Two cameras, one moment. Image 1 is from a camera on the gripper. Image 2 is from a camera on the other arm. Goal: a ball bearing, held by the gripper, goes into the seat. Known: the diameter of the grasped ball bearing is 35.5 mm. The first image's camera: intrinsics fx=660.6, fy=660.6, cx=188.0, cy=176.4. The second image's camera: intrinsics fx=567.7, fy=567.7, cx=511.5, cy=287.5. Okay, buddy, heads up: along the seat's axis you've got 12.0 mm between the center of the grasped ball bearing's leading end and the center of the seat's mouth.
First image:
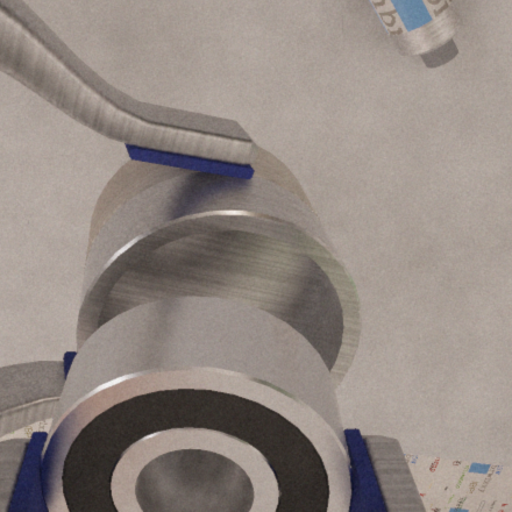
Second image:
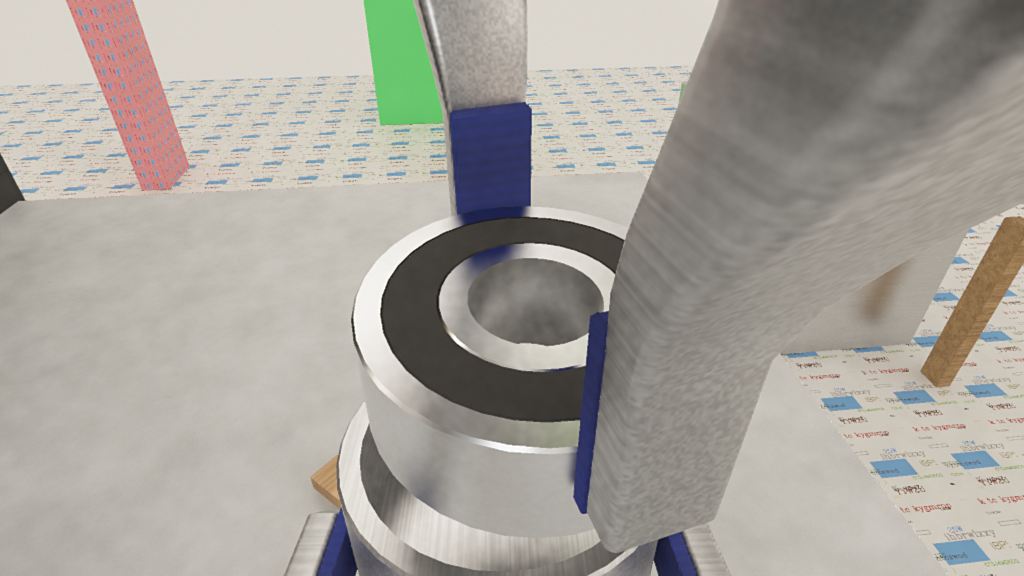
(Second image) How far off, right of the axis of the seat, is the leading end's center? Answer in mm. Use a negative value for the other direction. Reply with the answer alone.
3.0
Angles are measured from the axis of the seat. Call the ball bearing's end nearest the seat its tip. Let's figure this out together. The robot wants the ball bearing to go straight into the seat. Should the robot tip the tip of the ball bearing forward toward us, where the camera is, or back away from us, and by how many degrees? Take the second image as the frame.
Forward toward us, 7 degrees.
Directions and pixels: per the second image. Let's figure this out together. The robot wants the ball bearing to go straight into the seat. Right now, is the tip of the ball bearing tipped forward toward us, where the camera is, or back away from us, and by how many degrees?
Back away from us, 7 degrees.
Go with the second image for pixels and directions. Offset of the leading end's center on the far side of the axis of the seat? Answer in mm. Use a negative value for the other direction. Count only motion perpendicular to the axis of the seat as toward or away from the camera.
-3.5
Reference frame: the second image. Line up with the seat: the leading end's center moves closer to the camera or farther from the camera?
farther
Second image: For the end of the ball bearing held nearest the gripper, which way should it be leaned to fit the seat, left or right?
left
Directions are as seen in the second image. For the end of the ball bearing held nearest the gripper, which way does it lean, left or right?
right
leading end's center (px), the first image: x=199, y=410
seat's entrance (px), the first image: x=221, y=340
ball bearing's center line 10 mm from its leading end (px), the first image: x=195, y=472
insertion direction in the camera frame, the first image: [-0.07, -0.40, 0.91]
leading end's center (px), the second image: x=528, y=385
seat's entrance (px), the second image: x=503, y=437
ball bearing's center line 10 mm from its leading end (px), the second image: x=533, y=319
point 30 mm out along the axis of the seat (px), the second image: x=499, y=227
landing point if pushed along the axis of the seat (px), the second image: x=527, y=458
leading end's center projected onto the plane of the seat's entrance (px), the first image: x=192, y=351
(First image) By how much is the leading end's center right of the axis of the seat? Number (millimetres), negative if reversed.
-4.5
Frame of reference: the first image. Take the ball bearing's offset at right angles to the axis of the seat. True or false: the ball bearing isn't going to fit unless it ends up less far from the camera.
True
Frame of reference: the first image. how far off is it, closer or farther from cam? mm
farther, 1.2 mm
